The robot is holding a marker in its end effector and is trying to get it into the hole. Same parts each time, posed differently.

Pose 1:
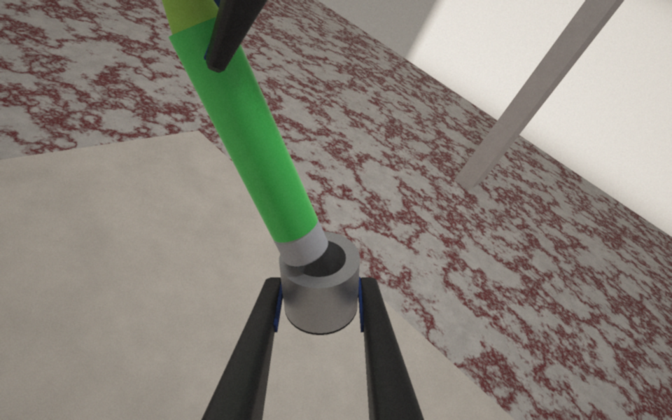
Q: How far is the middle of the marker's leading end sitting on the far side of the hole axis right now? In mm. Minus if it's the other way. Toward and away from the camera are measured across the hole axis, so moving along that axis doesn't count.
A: 0
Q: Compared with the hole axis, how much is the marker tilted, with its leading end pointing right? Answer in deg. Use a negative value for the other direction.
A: 19.1
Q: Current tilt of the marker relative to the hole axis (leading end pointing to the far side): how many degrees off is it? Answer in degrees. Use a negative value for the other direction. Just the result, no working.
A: -10.1
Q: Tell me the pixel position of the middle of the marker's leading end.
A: (306, 252)
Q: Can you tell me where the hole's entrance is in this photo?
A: (319, 257)

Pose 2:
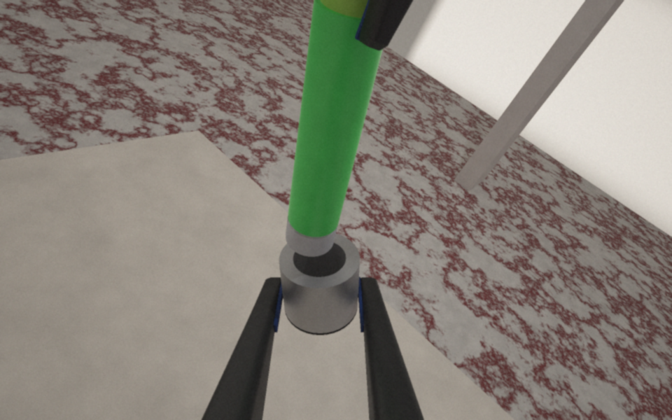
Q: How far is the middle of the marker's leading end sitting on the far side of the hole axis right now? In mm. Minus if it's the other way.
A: 1
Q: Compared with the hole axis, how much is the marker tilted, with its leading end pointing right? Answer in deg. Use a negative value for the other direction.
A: -8.9
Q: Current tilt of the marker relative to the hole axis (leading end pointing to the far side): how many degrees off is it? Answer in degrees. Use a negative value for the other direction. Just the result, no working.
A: 8.6
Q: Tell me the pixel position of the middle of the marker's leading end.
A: (309, 238)
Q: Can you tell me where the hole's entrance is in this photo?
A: (319, 257)

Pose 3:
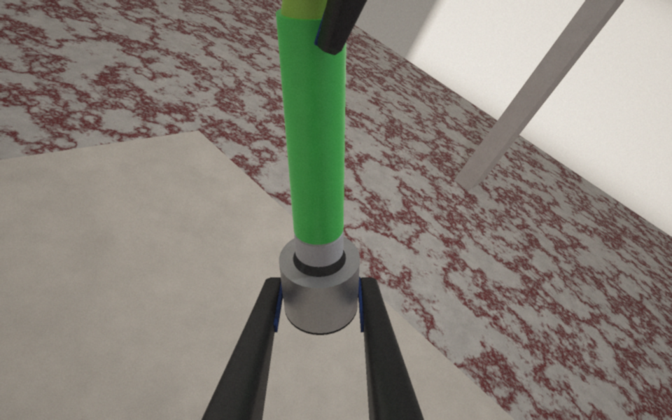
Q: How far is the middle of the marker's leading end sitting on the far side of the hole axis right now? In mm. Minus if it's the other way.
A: 0
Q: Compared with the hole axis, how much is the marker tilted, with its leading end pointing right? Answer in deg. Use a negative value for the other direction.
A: 0.0
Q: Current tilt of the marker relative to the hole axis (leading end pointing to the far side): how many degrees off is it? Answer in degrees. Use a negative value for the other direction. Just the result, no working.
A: 0.0
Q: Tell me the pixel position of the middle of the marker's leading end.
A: (319, 251)
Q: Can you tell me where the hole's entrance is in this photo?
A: (319, 257)

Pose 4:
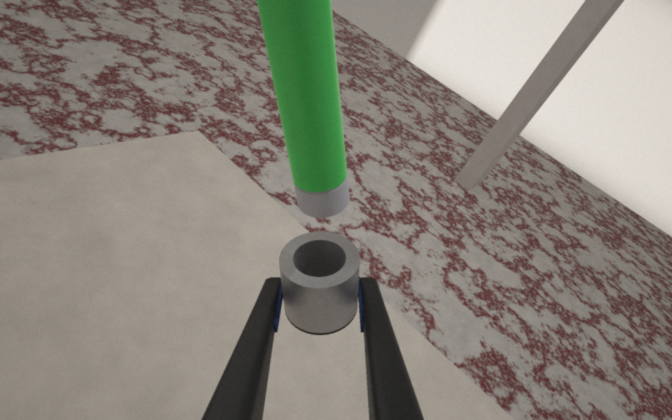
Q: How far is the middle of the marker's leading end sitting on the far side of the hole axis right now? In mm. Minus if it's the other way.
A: 1
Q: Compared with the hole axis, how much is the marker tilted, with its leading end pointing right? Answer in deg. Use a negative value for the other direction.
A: 5.6
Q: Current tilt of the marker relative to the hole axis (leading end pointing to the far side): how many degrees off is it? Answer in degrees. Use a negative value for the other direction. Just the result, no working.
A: 2.5
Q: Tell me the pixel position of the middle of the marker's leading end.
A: (324, 202)
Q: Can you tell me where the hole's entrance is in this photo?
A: (319, 257)

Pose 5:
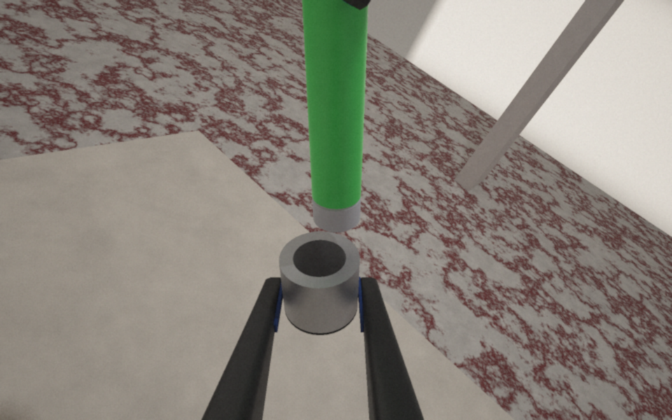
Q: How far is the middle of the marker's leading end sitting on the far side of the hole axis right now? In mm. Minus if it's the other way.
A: 9
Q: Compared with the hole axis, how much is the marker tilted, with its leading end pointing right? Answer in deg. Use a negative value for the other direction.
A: 0.3
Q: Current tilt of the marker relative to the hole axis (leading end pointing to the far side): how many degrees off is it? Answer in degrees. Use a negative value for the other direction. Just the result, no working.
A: 0.5
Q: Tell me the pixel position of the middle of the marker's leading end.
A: (336, 218)
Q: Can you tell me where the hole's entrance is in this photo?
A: (319, 257)

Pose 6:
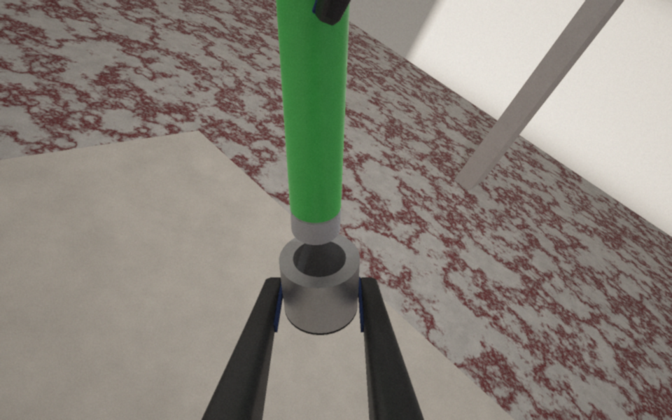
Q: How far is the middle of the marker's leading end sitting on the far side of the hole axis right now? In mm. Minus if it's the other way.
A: 3
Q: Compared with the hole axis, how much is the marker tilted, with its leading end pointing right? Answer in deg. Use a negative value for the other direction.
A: -1.1
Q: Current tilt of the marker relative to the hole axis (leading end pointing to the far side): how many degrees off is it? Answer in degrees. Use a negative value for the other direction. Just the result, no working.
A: 4.2
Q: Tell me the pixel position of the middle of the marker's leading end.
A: (315, 229)
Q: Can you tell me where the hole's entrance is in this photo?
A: (319, 257)

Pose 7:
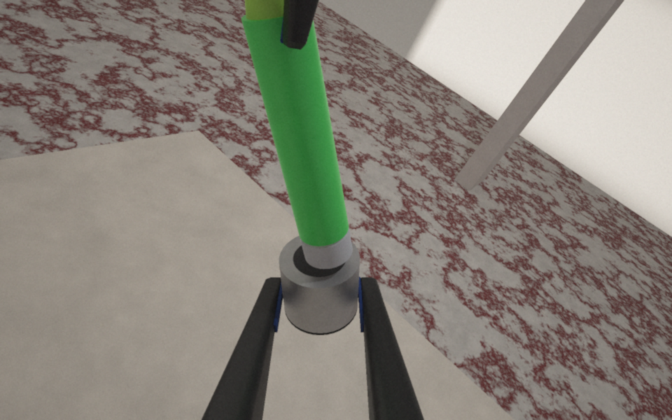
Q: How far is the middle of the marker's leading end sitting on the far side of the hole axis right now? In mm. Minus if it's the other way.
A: -2
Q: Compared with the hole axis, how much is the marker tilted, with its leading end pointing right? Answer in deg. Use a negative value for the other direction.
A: 8.6
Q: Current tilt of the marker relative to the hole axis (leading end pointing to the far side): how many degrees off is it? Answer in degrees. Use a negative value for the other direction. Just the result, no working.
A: -1.7
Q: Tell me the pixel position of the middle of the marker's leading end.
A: (329, 253)
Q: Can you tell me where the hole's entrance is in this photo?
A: (319, 257)

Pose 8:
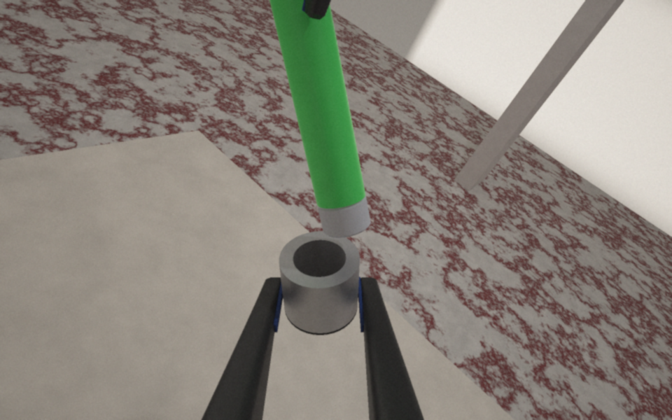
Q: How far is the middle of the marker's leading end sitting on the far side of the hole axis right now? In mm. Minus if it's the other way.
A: 3
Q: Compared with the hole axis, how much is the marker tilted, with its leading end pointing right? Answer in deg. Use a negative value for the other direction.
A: 11.3
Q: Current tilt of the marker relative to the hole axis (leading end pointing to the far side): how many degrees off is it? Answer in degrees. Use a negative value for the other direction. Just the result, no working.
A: -17.4
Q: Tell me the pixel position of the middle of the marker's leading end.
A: (347, 228)
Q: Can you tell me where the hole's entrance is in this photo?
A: (319, 257)
